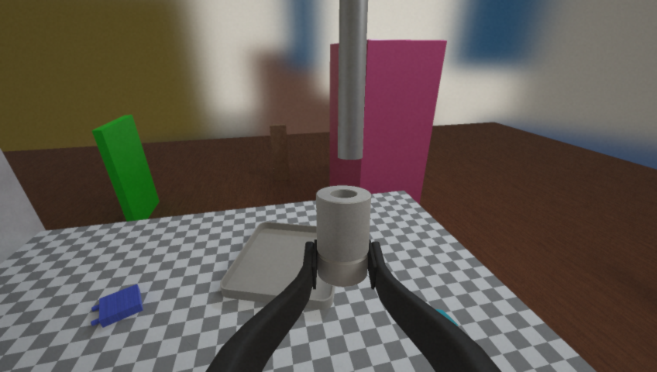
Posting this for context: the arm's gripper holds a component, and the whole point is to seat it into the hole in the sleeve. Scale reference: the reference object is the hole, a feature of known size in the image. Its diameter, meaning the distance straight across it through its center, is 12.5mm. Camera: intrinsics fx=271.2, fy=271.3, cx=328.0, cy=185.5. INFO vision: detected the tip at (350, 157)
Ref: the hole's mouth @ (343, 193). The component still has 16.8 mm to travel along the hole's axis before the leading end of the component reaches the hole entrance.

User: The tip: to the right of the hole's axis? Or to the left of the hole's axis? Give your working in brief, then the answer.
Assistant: Tip at (350, 157), hole at (343, 193)
Gap along the axis ≈ 16.8 mm
Pushed straight in, it lands at (349, 192)
Its miss has a component of 5.7 px right
Scale that way ≈ 2.14 px/mm
Offset = 5.7 / 2.14 = 2.7 mm
Final answer: right
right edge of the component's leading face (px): (362, 157)
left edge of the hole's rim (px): (330, 193)
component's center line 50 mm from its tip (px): (352, 33)
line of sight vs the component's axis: 79 degrees
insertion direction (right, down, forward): [0.00, 0.96, 0.29]
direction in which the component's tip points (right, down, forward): [0.00, 0.96, 0.29]
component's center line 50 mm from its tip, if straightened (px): (352, 33)
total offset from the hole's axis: 3.1 mm
